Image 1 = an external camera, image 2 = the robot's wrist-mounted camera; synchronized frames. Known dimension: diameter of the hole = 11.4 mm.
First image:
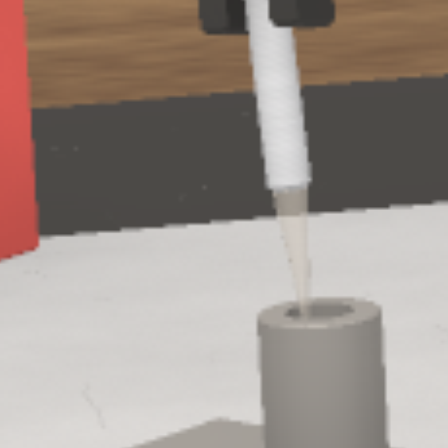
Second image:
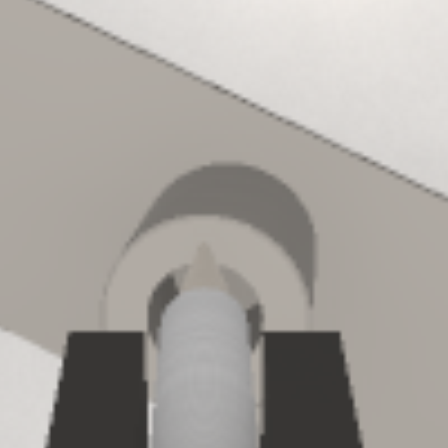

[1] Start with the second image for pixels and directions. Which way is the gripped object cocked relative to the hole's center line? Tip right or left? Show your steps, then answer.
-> Tip at (204, 248)
30 mm back along its center line: (204, 365)
If it were straight, that would be at (166, 339)
The difference has a component of 44.4 px right
At about 13.24 px/mm, that's 44.4 / 13.24 = 3.4 mm
Its back end leans asin(3.4 / 30) = 7° that way, so its tip points left
=> left

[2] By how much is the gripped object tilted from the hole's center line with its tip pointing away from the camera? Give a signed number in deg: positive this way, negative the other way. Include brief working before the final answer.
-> Tip at (204, 248)
30 mm back along its center line: (204, 365)
If it were straight, that would be at (166, 339)
The difference has a component of 12.1 px away from the camera
At about 12.62 px/mm, that's 12.1 / 12.62 = 1.0 mm
Its back end leans asin(1.0 / 30) = 2° that way, so its tip points towards the camera
=> -2

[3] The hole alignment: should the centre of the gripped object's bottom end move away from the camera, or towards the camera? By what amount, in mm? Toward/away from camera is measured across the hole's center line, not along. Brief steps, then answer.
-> The second image: tip at (204, 248), hole at (204, 319)
The first image: tip at (305, 317), hole at (319, 311)
Let g be the gap along the axis, d the offset away from the second image's camera, and s the offset to the right in the second image
s ≈ -2.4 mm
In the second image it looks -6.4 mm out along the axis: 0.29 g + 0.96 d + 0.03 s = -6.4
In the first image it looks -0.8 mm out along the axis: 0.97 g + 0.18 d + 0.14 s = -0.8
Solving: g = 0.8 mm, d = -6.8 mm
=> away, 6.8 mm
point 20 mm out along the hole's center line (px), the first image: (313, 193)
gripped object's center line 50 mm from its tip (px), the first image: (268, 16)
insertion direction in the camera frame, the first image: [0.04, 0.99, 0.11]
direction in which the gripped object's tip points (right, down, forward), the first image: [0.12, 0.99, 0.02]
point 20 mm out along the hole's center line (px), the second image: (182, 385)
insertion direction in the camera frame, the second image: [0.09, -0.20, 0.98]
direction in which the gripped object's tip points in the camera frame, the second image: [0.00, -0.27, 0.96]
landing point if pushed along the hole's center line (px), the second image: (204, 246)
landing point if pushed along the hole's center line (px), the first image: (306, 321)
